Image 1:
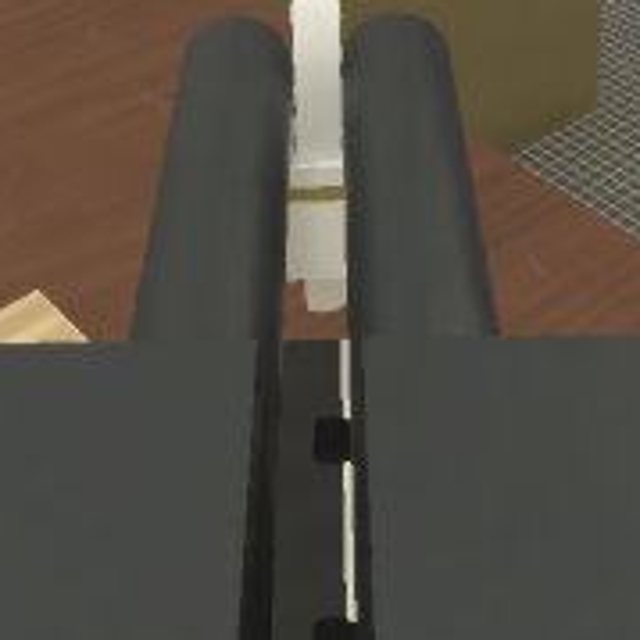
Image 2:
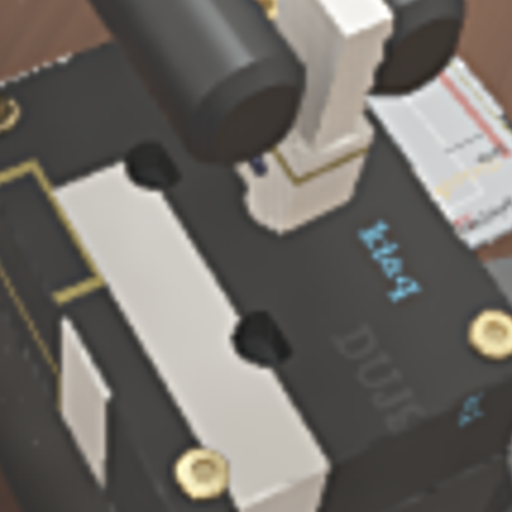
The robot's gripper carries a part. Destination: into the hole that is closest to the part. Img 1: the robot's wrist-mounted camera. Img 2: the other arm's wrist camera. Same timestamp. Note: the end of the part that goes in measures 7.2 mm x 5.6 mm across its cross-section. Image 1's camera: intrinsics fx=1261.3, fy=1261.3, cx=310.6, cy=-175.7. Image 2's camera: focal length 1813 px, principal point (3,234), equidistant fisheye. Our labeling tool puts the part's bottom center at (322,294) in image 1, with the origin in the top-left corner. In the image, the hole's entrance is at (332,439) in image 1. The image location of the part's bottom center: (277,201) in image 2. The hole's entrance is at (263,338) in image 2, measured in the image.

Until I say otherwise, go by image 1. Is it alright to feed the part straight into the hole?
Not yet. Swing the part's upper end 6° to the near side, pivoting on its bottom. Turn it 2° clockwise, as seen from its upper end. Shift the part 1 mm right and 3 mm to the far side. Then push it straight in.
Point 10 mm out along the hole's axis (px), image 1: (331,381)
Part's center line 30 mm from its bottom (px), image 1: (316,74)
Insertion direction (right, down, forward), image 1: [0.03, 0.93, 0.35]
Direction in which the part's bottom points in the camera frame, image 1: [0.03, 0.97, 0.26]
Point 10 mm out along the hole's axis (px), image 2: (270,297)
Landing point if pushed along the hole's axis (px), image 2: (258,320)
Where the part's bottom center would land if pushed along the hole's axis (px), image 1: (327,456)
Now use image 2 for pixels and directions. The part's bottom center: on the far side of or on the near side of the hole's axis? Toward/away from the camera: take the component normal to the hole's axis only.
Far side
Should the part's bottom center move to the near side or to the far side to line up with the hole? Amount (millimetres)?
Near side, 3 mm
